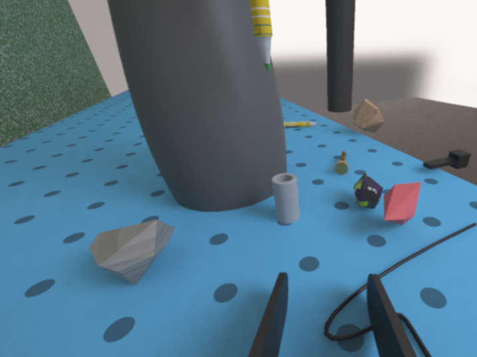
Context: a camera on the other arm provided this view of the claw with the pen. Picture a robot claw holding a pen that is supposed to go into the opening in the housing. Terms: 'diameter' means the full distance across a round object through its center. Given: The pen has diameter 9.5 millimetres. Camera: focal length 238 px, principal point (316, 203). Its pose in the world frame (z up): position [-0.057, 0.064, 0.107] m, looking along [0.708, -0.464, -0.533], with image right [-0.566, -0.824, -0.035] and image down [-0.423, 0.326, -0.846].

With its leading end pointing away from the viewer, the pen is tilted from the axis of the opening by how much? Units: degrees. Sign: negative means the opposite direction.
0
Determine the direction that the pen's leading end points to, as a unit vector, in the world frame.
[0.00, 0.00, -1.00]
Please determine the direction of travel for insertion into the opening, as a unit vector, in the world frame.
[0.00, 0.00, -1.00]
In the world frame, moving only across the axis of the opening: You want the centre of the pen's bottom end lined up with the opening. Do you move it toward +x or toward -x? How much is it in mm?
-x, 0.8 mm
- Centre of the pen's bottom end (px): (268, 71)
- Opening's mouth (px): (284, 178)
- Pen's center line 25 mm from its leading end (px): (261, 14)
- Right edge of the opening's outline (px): (292, 177)
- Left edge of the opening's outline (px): (275, 179)
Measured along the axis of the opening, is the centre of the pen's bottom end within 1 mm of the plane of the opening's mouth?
No
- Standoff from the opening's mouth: 66.0 mm
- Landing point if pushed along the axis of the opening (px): (281, 178)
